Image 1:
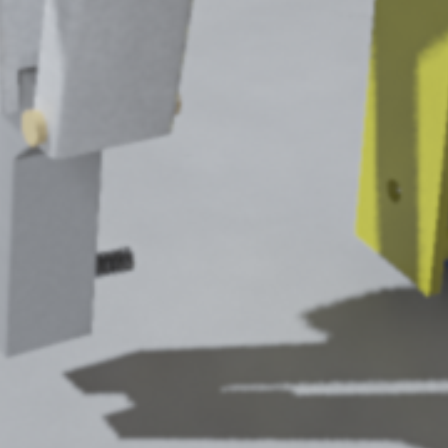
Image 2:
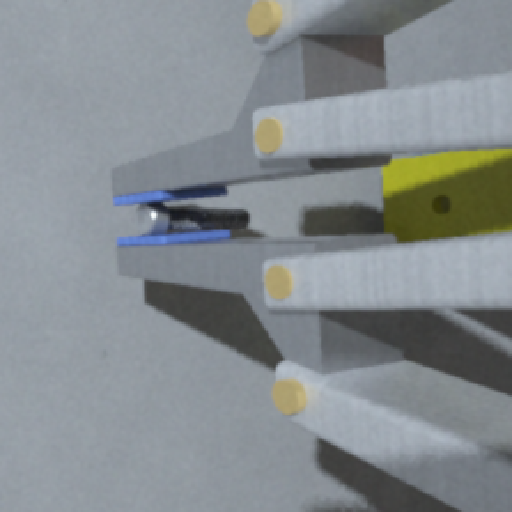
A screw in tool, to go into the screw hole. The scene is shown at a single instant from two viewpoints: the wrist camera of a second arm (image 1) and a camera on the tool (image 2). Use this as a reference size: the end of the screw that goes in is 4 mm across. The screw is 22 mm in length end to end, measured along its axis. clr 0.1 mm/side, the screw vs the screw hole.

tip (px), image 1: (130, 258)
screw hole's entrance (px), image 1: (393, 191)
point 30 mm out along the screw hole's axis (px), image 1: (238, 228)
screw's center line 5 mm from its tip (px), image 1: (99, 265)
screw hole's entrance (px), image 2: (441, 204)
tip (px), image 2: (243, 219)
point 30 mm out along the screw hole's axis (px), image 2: (326, 210)
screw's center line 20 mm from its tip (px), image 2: (150, 218)
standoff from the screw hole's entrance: 49.4 mm
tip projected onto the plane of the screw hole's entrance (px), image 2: (441, 209)
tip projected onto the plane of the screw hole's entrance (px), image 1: (396, 193)
